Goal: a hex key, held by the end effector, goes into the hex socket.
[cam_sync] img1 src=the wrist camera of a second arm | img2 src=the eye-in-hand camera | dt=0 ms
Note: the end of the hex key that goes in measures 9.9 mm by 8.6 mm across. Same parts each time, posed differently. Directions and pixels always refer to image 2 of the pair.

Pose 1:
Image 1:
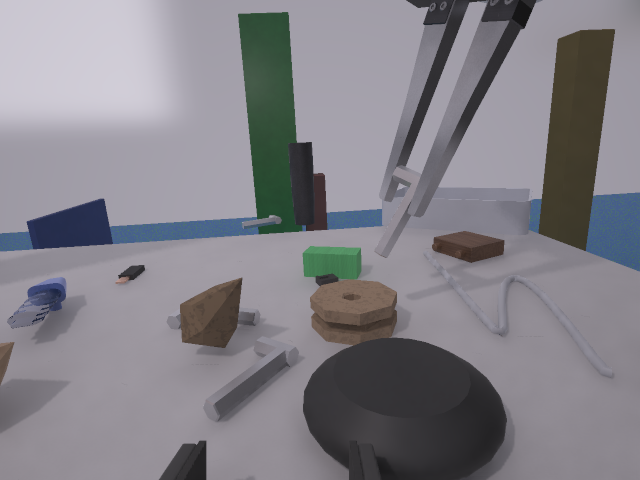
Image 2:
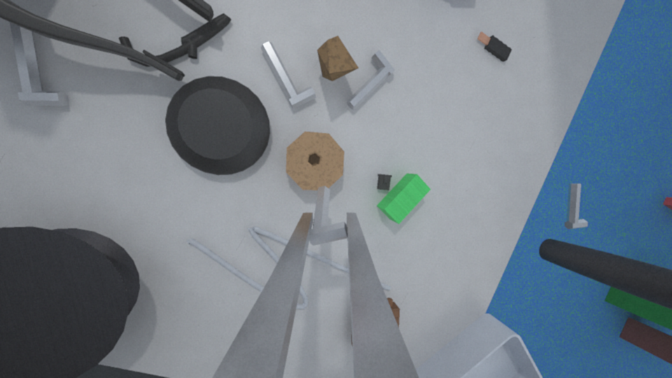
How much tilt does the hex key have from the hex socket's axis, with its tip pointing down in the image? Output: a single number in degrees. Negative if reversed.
-28
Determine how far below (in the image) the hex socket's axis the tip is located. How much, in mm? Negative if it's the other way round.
+23.2
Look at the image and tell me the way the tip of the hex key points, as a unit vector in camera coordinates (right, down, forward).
[0.00, -0.56, 0.83]
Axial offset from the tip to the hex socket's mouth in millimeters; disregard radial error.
19.1 mm

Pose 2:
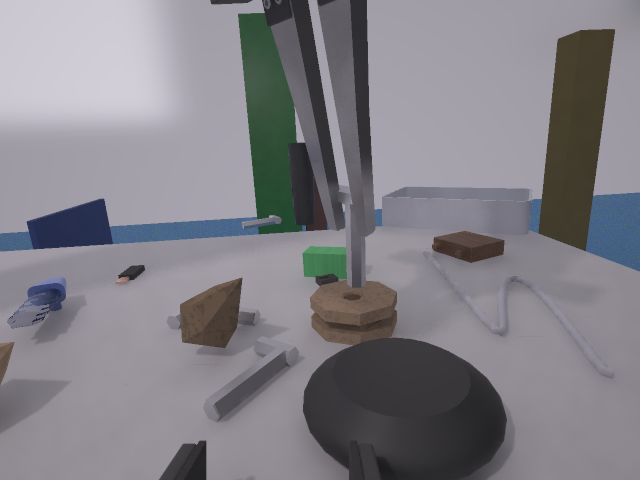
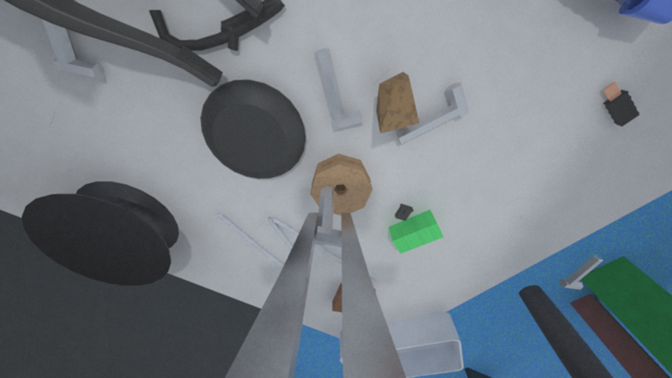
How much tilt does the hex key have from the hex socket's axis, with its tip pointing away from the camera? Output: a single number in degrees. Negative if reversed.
0
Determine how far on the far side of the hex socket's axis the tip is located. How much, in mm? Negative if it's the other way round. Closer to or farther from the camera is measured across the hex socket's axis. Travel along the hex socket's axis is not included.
-6.7
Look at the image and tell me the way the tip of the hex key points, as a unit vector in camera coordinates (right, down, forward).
[0.00, -0.56, 0.83]
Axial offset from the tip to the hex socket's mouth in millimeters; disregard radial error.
11.0 mm

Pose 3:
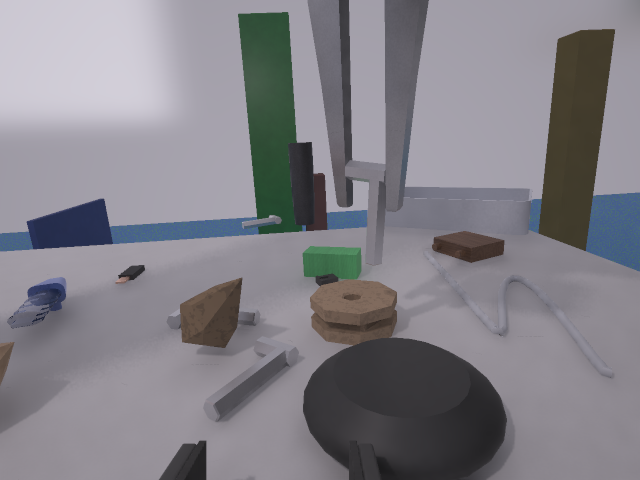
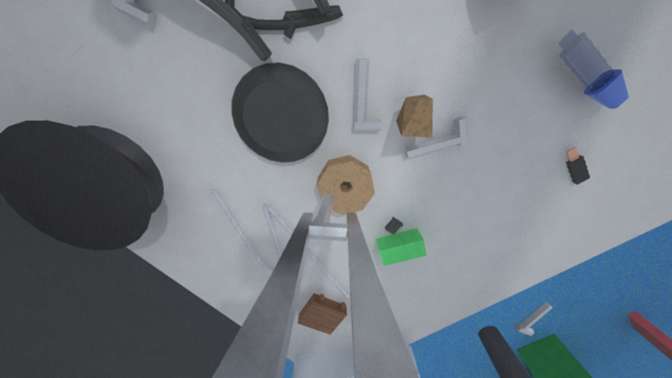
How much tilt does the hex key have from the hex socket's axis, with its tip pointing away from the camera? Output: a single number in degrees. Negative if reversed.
+3
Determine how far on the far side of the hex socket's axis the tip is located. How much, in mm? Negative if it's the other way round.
-2.2
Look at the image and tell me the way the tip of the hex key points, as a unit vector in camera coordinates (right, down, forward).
[0.08, -0.38, 0.92]
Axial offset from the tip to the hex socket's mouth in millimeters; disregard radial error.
22.6 mm

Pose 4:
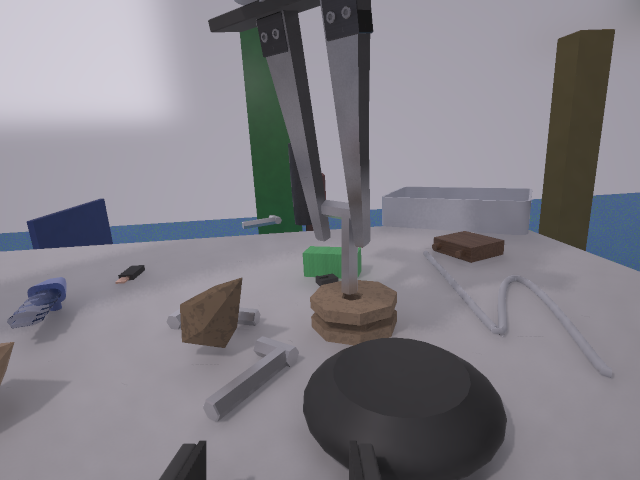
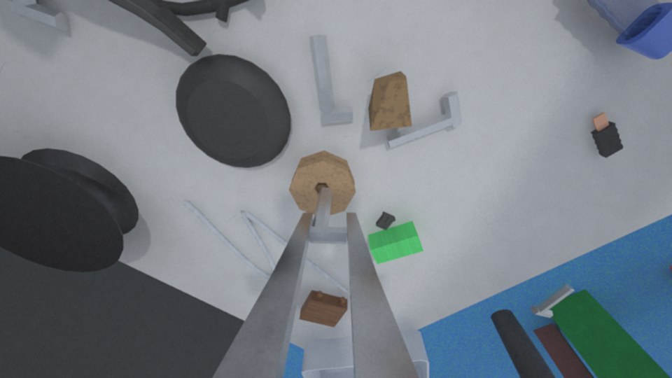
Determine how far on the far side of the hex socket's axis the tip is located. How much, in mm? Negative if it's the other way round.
+1.4
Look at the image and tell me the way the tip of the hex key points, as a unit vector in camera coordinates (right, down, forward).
[0.04, -0.53, 0.84]
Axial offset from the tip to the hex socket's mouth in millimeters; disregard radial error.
1.1 mm

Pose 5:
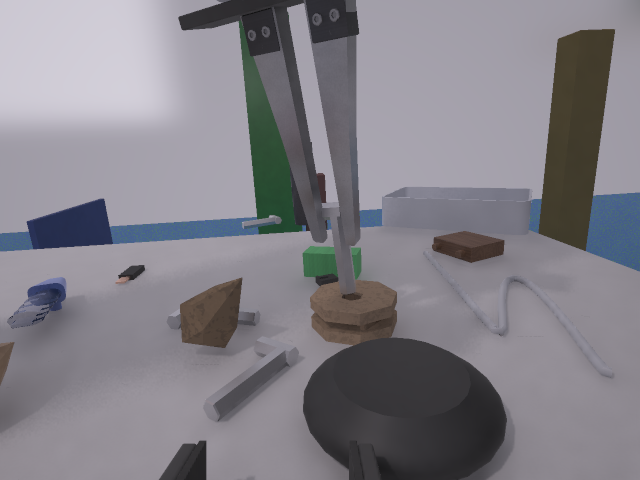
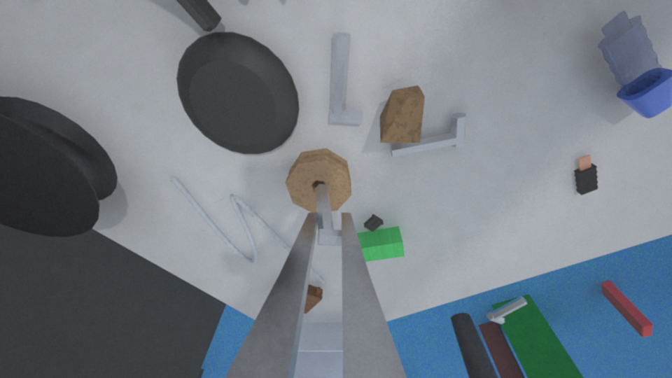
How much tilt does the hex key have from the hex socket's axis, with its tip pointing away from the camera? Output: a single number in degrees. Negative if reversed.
-1
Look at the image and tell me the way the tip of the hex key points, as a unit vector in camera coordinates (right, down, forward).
[-0.12, -0.62, 0.77]
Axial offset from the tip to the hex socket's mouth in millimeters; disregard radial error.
1.7 mm

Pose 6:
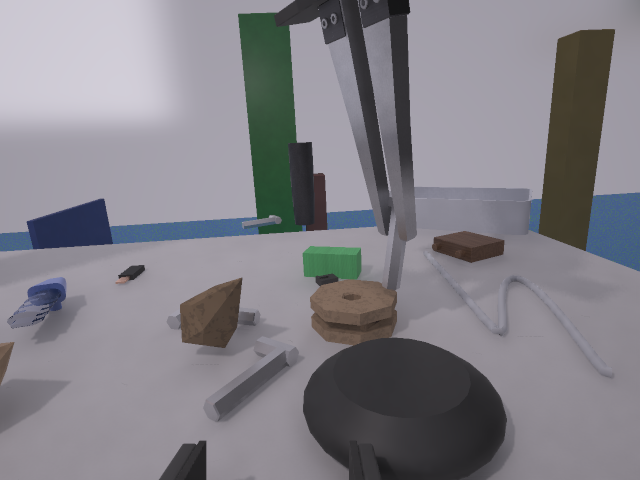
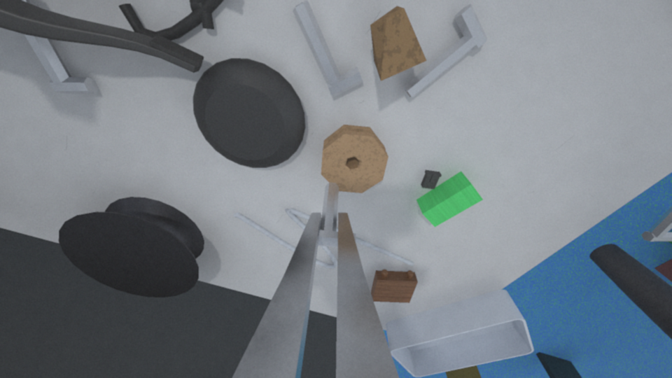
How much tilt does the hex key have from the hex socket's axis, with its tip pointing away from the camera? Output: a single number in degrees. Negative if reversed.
-8
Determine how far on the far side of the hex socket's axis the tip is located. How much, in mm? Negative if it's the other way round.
+15.2
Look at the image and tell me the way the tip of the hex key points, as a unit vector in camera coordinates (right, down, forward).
[0.04, -0.67, 0.74]
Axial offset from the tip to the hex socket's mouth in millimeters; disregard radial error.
5.7 mm
